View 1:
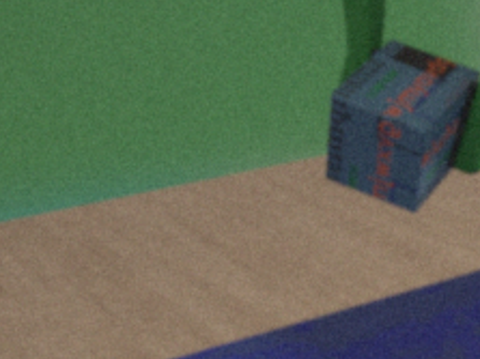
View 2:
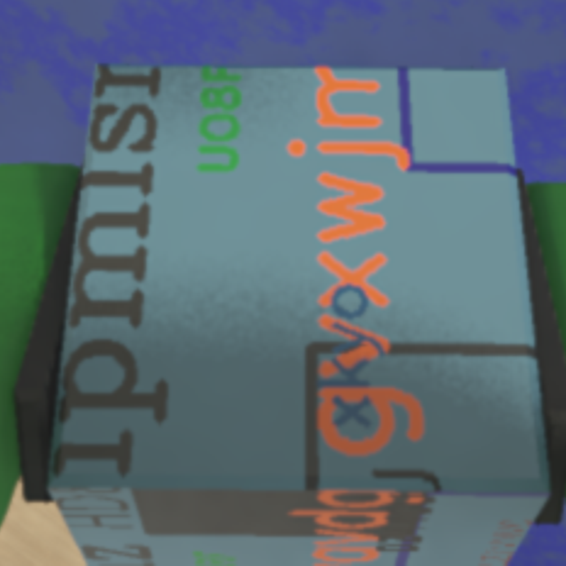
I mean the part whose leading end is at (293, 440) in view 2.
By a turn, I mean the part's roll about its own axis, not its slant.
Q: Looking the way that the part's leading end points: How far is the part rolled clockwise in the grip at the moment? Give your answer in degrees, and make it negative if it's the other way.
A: -1.7
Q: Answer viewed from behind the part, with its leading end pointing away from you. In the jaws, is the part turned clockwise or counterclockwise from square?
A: counterclockwise
